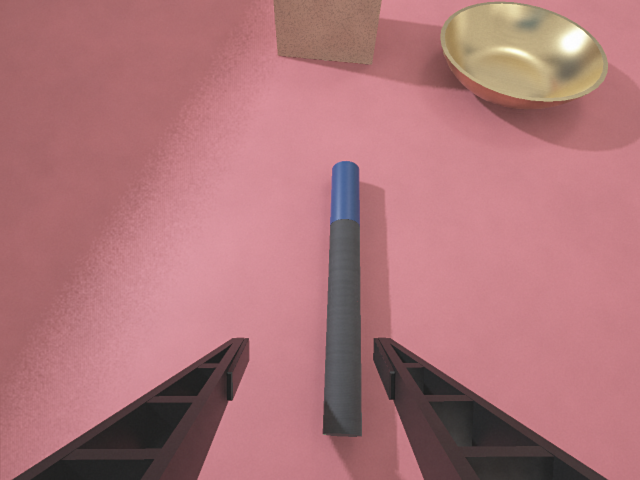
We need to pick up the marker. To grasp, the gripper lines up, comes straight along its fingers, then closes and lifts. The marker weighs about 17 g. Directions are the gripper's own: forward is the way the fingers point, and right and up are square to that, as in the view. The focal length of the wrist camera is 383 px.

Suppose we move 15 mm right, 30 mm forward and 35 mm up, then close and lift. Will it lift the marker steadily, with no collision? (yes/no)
no

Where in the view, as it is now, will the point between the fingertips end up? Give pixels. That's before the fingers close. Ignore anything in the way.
(345, 250)

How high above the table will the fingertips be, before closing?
28 mm

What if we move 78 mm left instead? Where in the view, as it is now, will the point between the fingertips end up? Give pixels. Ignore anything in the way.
(108, 349)

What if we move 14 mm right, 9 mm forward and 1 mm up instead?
(345, 337)
